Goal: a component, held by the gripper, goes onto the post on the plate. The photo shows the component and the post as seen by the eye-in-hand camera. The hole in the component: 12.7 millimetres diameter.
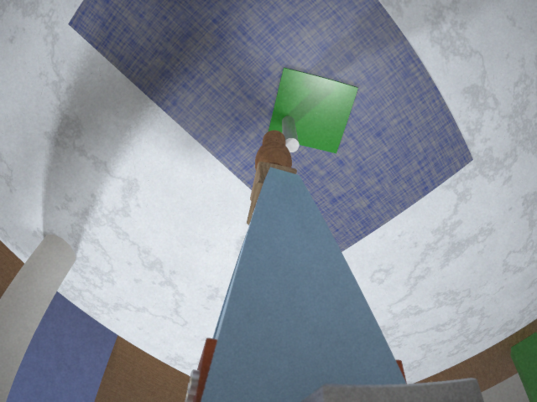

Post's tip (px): [291, 145]
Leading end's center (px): [274, 140]
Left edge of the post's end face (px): [283, 145]
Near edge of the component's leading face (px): [273, 130]
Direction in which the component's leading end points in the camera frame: [0.03, -0.57, 0.82]
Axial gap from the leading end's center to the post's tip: 0 mm
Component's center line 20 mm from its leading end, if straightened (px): [273, 151]
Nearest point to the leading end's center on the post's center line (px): [291, 145]
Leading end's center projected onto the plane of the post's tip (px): [274, 140]
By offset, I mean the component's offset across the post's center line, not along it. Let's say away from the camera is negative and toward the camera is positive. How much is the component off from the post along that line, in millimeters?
+5 mm
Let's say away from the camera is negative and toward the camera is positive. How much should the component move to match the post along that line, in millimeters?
-5 mm
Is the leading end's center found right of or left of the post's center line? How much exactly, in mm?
13 mm left
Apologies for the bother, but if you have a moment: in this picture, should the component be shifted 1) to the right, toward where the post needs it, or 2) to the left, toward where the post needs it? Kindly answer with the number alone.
1
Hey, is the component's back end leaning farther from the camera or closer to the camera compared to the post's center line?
Farther
